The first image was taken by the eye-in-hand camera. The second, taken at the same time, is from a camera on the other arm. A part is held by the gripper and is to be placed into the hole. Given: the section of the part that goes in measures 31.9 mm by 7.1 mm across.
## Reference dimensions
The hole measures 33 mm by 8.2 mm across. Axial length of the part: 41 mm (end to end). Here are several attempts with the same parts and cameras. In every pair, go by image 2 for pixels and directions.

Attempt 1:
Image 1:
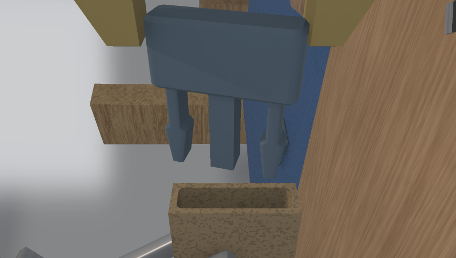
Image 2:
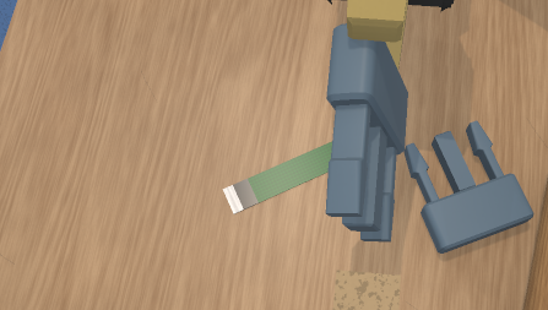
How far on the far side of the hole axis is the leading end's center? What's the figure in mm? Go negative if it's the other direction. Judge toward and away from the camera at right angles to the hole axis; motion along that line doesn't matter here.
-2.6

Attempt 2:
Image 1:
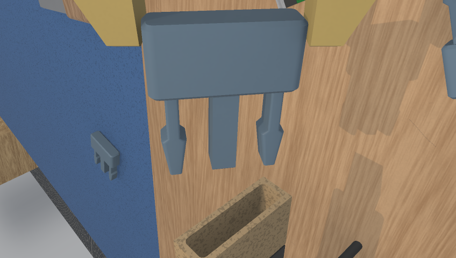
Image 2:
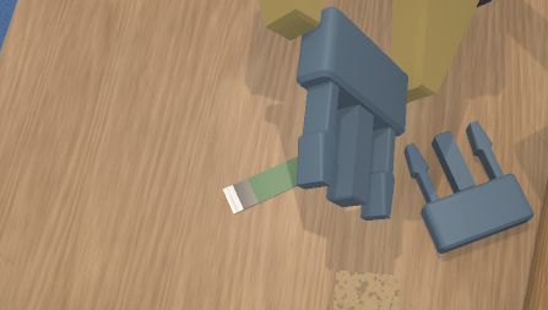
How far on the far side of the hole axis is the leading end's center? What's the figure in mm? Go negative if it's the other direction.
0.4

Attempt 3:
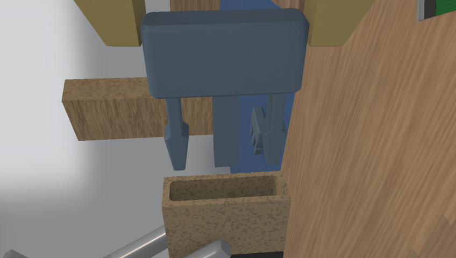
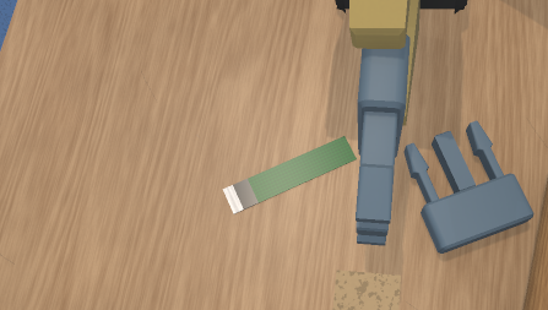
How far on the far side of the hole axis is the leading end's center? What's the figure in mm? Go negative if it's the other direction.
0.1
